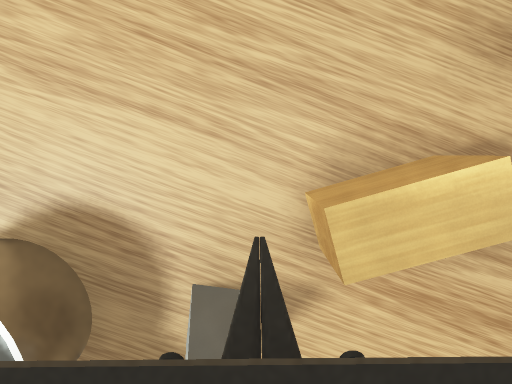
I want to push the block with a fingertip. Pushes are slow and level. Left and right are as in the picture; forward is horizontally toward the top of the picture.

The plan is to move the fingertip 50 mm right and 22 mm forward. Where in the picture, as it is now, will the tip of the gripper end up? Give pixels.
(375, 200)

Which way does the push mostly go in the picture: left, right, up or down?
right

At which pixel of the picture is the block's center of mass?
(396, 210)

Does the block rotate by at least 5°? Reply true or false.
true

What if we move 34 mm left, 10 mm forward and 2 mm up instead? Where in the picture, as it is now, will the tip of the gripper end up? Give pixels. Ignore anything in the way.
(182, 227)

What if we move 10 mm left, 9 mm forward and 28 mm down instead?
(240, 215)
